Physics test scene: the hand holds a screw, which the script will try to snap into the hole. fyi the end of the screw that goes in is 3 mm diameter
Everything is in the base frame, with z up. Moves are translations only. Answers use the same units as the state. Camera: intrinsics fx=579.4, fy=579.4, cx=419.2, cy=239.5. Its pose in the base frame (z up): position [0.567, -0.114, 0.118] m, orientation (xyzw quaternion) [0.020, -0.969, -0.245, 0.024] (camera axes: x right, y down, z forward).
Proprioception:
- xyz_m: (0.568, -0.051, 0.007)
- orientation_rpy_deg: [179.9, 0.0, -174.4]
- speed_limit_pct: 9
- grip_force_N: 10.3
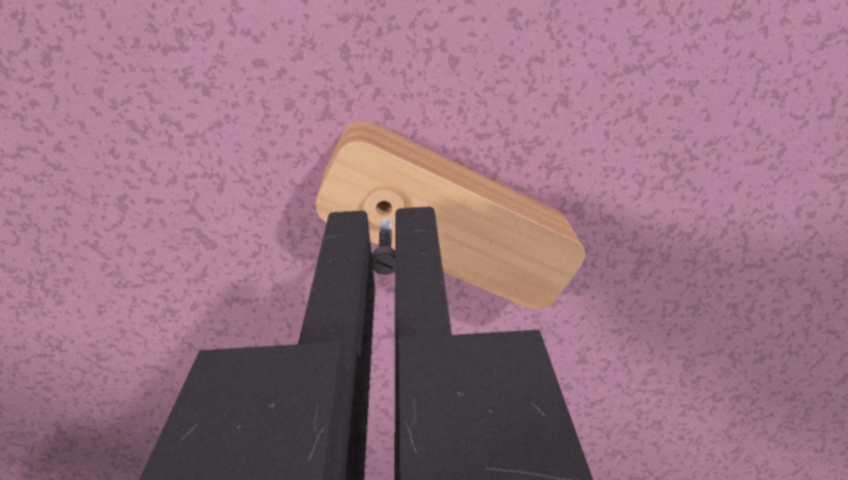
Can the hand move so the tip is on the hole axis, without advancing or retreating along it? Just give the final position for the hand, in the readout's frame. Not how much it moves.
(0.569, -0.051, 0.007)
